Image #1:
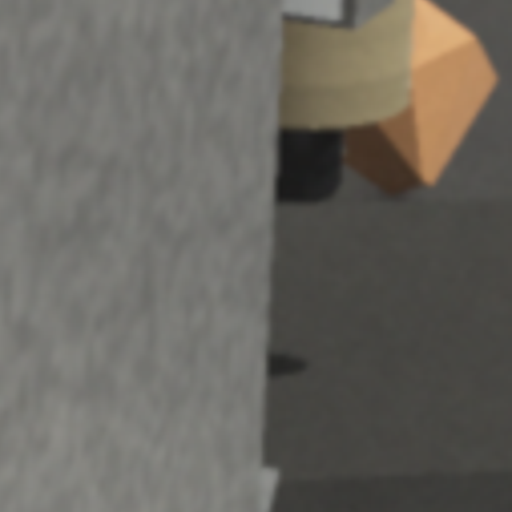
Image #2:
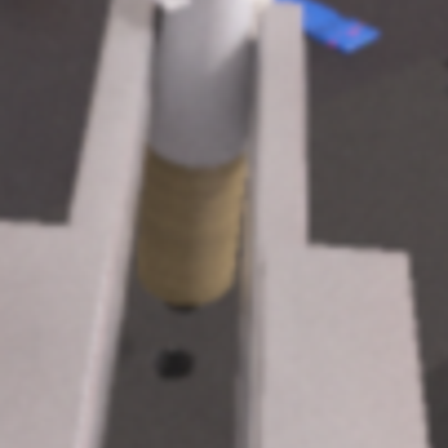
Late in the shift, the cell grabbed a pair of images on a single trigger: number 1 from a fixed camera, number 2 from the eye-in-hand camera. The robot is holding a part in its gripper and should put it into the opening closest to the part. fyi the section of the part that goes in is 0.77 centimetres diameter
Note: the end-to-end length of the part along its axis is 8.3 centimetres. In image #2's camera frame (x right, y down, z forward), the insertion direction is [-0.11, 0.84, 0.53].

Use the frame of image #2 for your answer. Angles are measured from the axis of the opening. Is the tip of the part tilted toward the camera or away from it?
away
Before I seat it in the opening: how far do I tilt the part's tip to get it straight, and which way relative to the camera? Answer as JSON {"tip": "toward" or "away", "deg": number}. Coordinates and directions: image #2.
{"tip": "toward", "deg": 6}
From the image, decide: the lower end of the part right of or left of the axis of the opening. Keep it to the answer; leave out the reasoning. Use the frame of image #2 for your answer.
right
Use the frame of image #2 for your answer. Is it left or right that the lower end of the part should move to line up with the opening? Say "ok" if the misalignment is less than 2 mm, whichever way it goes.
ok
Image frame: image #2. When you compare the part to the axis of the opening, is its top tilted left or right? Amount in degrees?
1° right
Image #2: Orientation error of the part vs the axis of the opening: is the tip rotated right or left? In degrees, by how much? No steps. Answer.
1° left
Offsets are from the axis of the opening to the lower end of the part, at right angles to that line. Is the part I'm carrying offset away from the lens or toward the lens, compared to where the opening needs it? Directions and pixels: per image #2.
It's offset away from the lens.
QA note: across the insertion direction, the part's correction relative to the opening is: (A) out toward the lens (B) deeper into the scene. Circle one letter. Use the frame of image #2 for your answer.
A
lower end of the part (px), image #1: (290, 190)
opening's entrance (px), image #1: (251, 361)
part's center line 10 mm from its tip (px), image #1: (296, 63)
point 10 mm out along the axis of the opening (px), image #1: (259, 233)
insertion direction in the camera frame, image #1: [-0.05, 0.97, 0.24]
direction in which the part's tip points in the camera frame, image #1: [-0.03, 0.94, 0.34]
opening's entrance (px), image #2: (172, 363)
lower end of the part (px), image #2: (182, 299)
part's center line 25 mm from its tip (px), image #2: (191, 196)
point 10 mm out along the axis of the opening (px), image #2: (174, 321)
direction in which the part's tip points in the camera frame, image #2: [-0.14, 0.77, 0.62]
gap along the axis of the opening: 13.0 mm
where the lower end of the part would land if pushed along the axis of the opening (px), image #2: (179, 352)
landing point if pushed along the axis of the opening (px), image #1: (279, 356)
